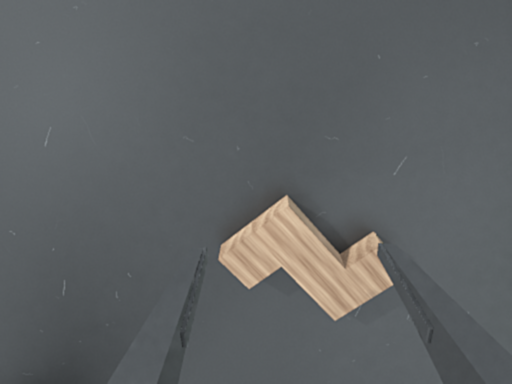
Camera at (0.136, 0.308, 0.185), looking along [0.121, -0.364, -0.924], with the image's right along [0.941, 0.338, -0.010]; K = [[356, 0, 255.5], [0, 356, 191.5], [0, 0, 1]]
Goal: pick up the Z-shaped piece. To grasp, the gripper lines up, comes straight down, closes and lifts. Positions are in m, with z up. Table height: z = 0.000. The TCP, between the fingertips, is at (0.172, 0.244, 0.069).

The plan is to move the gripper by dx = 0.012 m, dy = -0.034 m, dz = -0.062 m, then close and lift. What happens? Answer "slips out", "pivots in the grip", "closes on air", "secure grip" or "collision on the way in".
collision on the way in

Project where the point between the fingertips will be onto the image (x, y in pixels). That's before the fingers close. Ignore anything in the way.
(280, 246)
